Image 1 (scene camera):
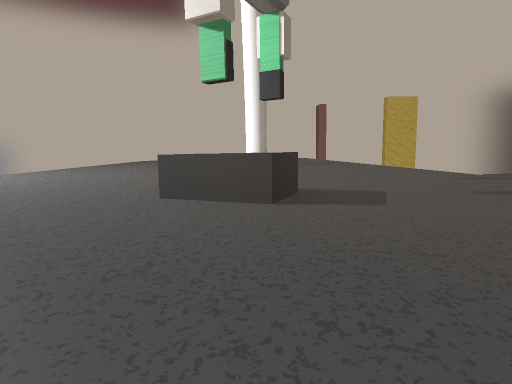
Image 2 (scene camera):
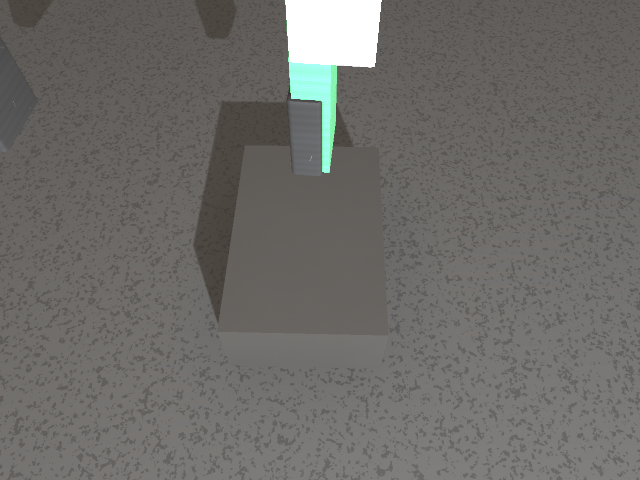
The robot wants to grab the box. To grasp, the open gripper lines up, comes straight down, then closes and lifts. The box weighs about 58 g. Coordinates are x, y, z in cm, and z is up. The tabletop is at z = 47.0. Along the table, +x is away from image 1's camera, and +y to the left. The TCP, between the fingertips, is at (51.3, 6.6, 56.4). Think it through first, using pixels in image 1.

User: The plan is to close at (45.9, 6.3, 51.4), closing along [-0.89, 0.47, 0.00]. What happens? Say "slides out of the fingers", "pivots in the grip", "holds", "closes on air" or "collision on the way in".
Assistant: Open fingertips: (219, 141) and (276, 143)
Their height above the table: 4.4 cm
Way in: clear.
Between the pads: nothing. They close 0.8 cm short of it.
Answer: closes on air
